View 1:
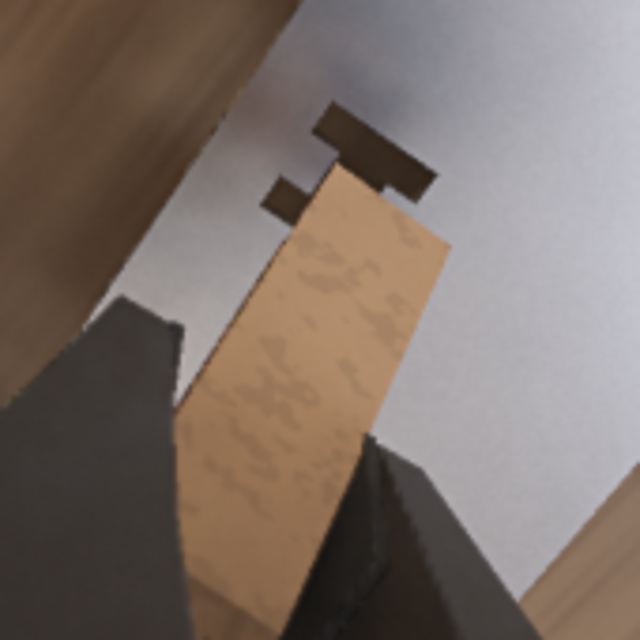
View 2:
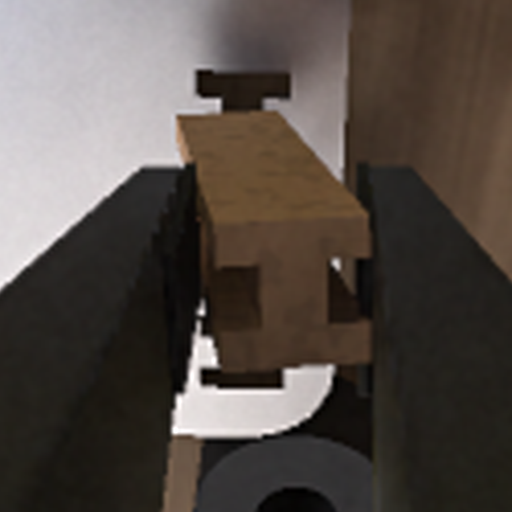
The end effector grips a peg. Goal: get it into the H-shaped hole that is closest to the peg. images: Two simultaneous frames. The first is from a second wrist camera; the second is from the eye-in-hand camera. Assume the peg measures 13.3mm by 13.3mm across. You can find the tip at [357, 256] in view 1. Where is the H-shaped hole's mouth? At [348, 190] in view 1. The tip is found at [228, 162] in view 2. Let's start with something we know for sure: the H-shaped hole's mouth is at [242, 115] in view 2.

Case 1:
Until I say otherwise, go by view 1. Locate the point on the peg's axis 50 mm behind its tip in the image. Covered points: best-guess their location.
[200, 544]
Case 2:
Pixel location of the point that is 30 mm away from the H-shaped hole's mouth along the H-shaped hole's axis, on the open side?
[357, 293]
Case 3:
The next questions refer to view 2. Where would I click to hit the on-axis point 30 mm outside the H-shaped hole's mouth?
[227, 204]
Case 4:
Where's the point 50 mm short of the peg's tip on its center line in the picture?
[277, 260]
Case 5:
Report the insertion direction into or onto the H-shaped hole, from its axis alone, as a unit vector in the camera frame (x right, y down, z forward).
[-0.04, -0.48, 0.88]
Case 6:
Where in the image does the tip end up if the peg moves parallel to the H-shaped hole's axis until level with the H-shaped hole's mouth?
[237, 113]
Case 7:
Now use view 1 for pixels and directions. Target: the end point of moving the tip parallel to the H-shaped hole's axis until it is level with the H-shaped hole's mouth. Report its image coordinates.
[351, 197]
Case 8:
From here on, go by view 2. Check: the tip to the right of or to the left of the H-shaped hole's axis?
Left
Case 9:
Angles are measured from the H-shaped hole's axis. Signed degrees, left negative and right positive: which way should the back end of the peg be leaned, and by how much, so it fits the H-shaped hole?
-7°
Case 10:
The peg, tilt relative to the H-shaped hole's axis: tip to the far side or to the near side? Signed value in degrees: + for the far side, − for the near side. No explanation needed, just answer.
14
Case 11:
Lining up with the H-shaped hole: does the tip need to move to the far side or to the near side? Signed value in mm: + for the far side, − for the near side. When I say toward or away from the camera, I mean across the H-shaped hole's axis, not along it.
0.3
